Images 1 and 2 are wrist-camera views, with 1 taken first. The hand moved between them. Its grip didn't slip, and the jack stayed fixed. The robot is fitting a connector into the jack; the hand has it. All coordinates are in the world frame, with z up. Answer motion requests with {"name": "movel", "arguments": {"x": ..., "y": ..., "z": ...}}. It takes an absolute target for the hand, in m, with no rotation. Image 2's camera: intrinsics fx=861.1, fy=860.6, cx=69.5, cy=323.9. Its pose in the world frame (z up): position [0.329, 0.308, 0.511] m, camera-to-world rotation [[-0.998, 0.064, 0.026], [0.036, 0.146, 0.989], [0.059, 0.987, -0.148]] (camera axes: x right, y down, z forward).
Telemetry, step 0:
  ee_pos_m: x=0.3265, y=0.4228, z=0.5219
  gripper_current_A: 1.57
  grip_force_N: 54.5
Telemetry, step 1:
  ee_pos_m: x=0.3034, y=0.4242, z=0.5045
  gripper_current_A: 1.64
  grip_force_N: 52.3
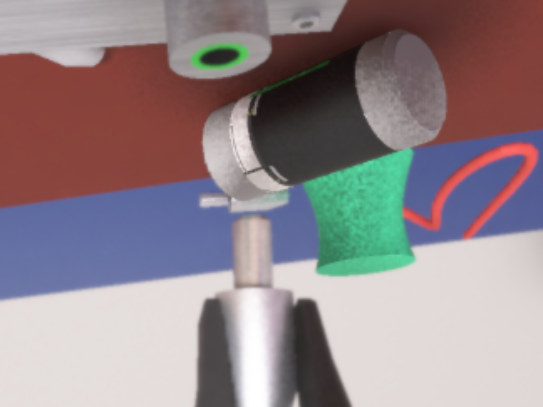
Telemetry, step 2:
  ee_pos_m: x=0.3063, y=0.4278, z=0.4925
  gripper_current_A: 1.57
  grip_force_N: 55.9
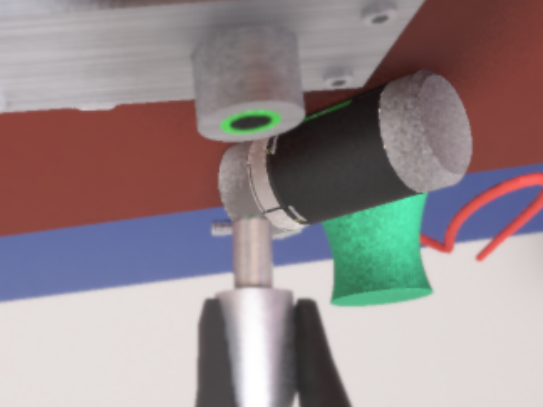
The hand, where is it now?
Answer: x=0.3063, y=0.4278, z=0.4925
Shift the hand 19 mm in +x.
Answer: {"name": "movel", "arguments": {"x": 0.3253, "y": 0.4278, "z": 0.4925}}
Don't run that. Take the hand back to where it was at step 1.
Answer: {"name": "movel", "arguments": {"x": 0.3034, "y": 0.4242, "z": 0.5045}}
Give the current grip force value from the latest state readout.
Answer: 55.9 N
